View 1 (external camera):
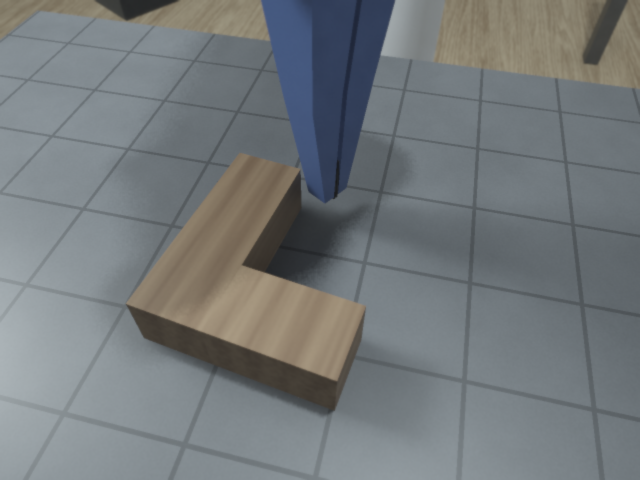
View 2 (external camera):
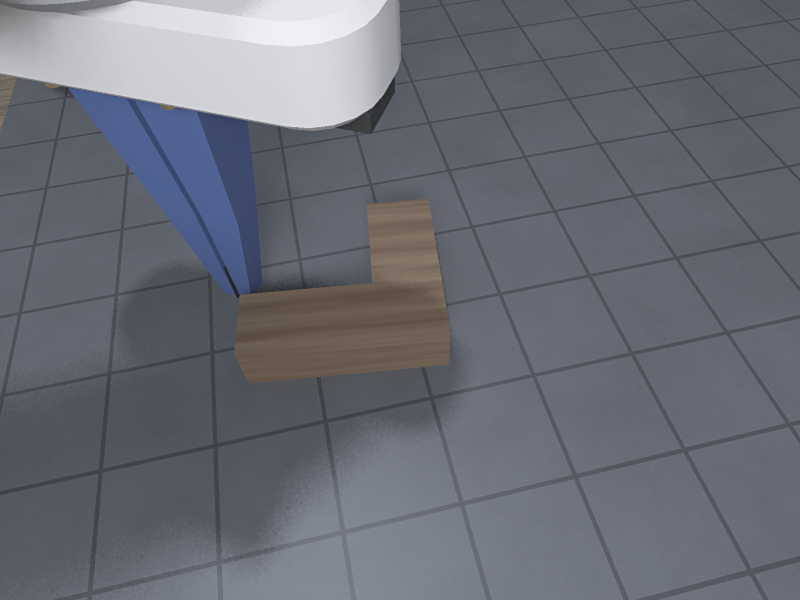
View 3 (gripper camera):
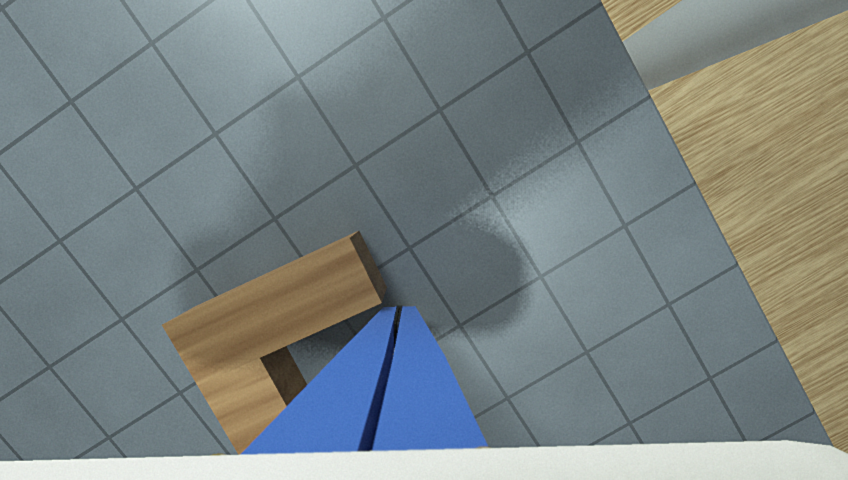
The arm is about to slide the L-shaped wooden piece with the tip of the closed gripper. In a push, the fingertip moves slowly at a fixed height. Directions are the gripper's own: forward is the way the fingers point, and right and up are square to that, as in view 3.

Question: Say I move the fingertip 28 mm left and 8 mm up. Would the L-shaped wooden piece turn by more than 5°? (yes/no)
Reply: yes

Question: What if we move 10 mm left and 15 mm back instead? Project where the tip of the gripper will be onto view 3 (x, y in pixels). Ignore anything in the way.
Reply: [369, 332]
